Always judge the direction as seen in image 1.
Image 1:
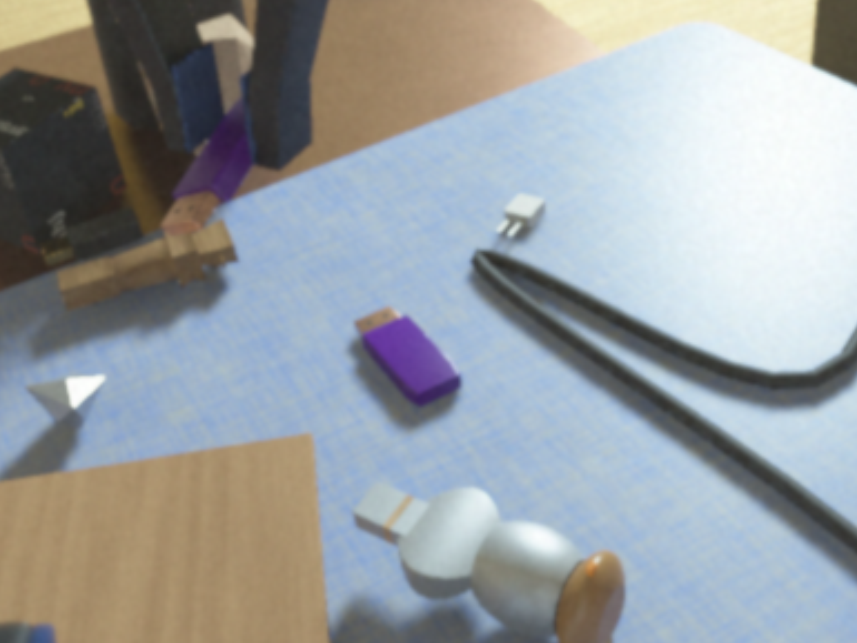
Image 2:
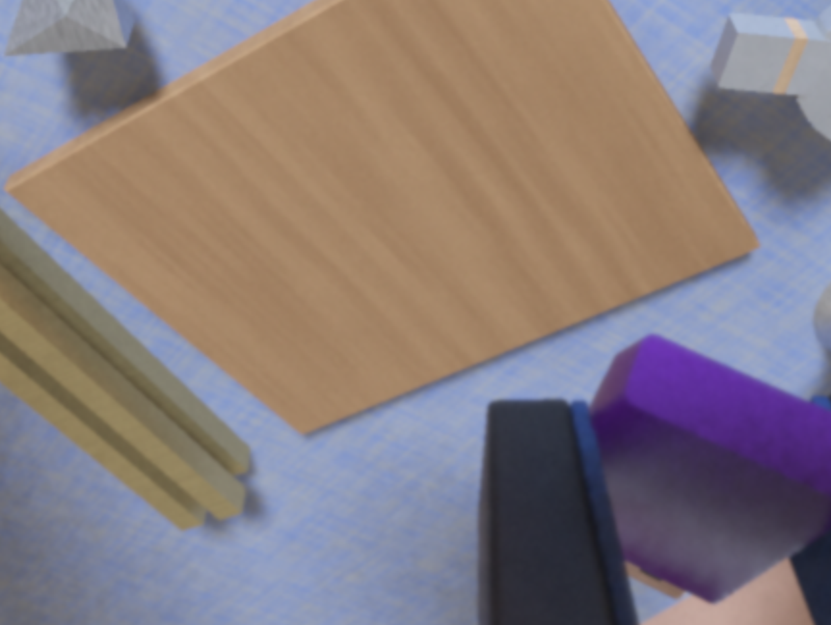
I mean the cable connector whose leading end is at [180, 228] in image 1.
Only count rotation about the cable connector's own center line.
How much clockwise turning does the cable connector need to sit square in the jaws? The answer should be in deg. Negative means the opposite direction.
27.4
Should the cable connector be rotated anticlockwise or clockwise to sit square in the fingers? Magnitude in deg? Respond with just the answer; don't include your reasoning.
27.4° clockwise
